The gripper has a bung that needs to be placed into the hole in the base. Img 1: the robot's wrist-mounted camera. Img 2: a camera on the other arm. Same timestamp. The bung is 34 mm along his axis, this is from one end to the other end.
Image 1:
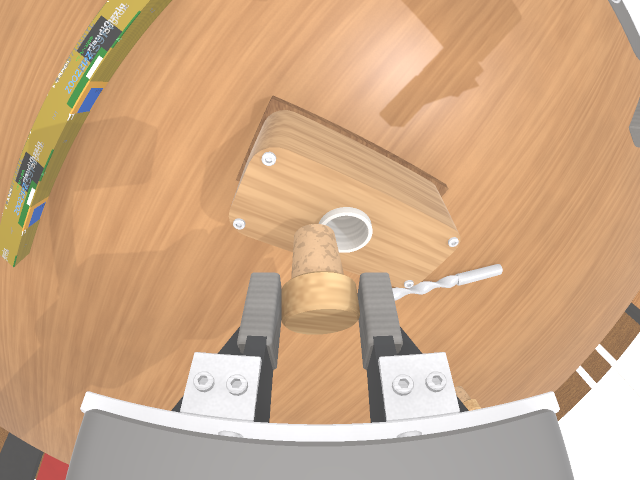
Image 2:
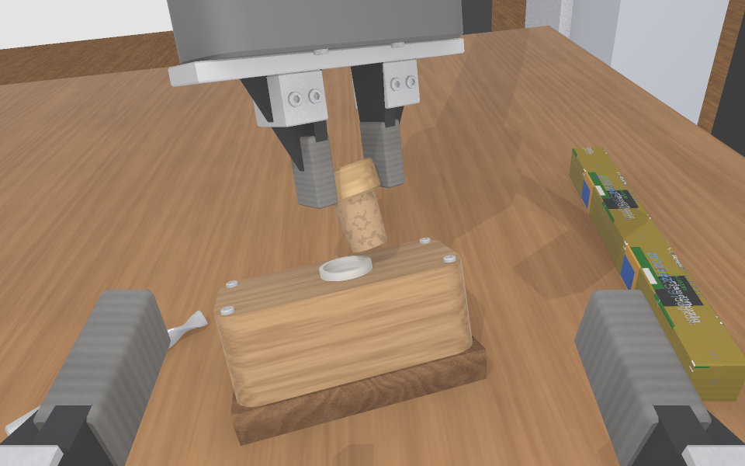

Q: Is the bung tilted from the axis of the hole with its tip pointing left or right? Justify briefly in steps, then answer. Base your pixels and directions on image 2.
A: Tip at (370, 245)
30 mm back along its center line: (345, 175)
If it were straight, that would be at (357, 173)
The difference has a component of 12.1 px left
At about 2.53 px/mm, that's 12.1 / 2.53 = 4.8 mm
Its back end leans asin(4.8 / 30) = 9° that way, so its tip points right
Final answer: right
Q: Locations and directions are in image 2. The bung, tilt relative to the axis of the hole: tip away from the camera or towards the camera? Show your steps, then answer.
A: If it were straight, the bung would be seen about 75° from end-on
It's seen about 81° from end-on
Its back end leans 81 - 75 = 6° away from the camera, so its tip points towards the camera
Final answer: towards
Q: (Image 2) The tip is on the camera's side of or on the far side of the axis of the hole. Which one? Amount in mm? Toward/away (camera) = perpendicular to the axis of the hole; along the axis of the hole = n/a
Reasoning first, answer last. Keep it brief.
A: Image 2: tip at (370, 245), hole at (345, 264)
Image 1: tip at (314, 236), hole at (345, 233)
Let g be the gap along the axis, d the offset away from image 2's camera, and s the offset to the right in image 2
s ≈ 11.2 mm
In image 2 it looks 5.3 mm out along the axis: 0.96 g + 0.29 d - 0.01 s = 5.3
In image 1 it looks -11.5 mm across the axis (right is positive): -0.67 d - 0.74 s = -11.5
Solving: g = 4.2 mm, d = 4.8 mm
Final answer: 4.8 mm to the far side
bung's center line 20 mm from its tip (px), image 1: (318, 284)
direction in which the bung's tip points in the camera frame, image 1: [-0.08, -0.81, 0.58]
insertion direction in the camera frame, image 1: [-0.01, -0.69, 0.72]
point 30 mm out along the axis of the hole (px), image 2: (330, 190)
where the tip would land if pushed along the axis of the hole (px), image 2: (371, 255)
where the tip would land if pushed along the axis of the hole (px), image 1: (314, 228)
